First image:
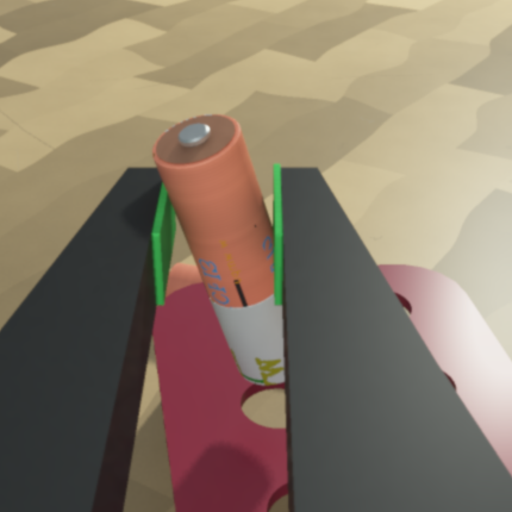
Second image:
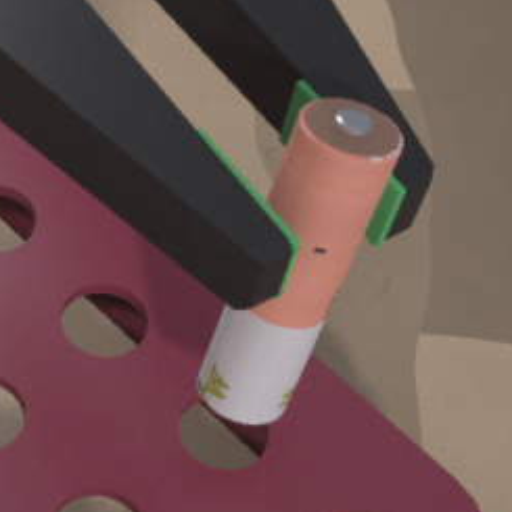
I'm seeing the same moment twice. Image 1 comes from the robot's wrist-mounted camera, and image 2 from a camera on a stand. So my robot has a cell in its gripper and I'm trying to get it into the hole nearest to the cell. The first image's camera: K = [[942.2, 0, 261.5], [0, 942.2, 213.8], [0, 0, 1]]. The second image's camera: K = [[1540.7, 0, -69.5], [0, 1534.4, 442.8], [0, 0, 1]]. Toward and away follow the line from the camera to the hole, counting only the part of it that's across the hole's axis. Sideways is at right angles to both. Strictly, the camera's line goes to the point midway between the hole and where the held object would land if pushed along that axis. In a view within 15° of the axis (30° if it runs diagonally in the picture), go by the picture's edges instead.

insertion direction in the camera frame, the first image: [0.00, 0.88, 0.48]
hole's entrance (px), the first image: (278, 402)
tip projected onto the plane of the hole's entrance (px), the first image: (274, 402)
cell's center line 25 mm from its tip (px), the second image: (292, 270)
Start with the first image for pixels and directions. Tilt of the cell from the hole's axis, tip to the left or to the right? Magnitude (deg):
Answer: 14 deg right
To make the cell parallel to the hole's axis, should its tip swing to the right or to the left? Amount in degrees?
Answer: 14 deg left
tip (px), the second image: (241, 393)
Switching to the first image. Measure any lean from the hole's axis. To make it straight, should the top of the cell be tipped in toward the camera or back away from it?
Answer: It should be tipped 10 degrees back away from the camera.
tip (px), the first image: (274, 356)
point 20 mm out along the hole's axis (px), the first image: (279, 315)
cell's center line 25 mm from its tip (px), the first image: (238, 257)
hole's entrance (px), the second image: (223, 430)
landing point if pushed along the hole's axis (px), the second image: (228, 427)
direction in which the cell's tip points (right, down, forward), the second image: [-0.15, 0.69, 0.71]
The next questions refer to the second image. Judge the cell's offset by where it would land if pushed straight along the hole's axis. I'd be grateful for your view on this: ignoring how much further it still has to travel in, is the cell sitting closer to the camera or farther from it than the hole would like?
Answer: farther
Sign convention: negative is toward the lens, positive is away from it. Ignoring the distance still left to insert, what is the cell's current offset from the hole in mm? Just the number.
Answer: 0.7
